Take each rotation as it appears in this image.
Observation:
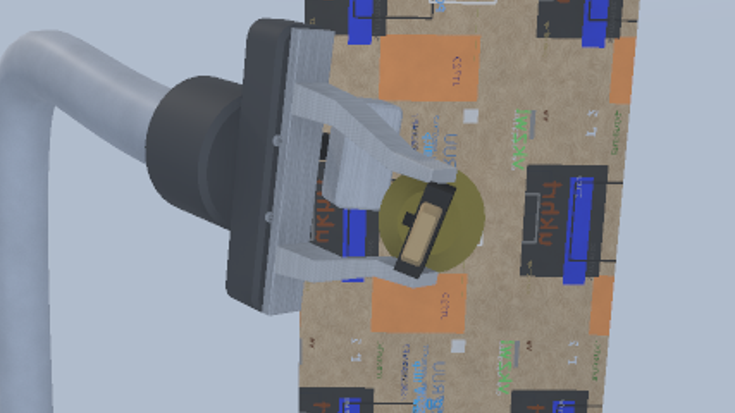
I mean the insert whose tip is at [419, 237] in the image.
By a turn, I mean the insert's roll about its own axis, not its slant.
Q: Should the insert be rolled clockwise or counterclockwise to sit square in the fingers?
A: Counterclockwise

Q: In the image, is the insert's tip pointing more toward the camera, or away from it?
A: Toward

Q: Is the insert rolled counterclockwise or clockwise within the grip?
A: Clockwise
